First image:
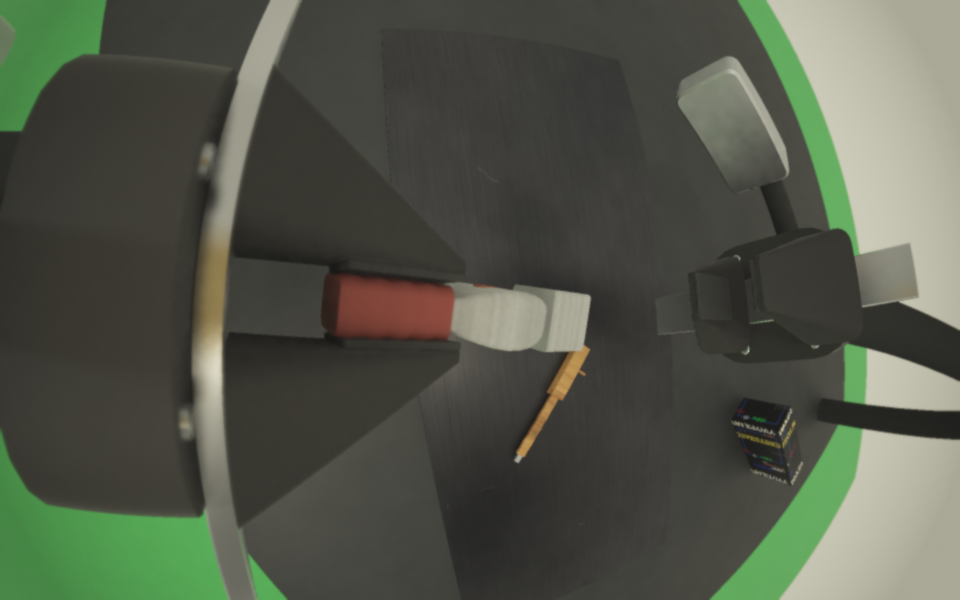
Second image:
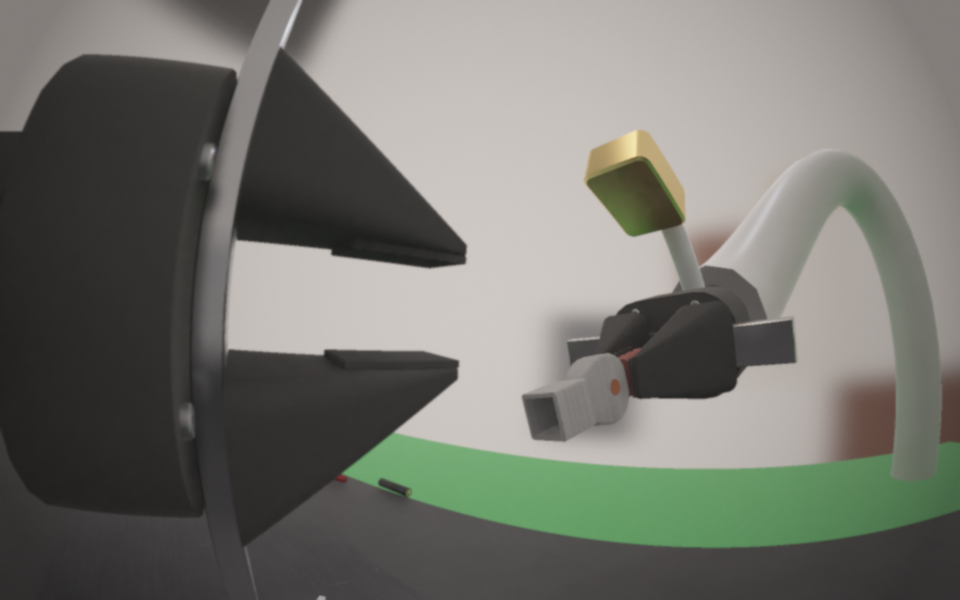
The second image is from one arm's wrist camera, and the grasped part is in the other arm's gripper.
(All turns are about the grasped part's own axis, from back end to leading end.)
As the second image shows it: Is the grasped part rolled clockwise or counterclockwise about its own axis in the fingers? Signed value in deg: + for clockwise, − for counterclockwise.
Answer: -6
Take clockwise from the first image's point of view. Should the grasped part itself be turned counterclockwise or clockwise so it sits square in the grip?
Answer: counterclockwise
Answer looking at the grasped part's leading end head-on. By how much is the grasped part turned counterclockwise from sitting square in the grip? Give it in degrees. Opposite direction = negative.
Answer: +6
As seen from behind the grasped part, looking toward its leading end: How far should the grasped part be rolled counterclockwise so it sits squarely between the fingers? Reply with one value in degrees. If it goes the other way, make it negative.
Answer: +6
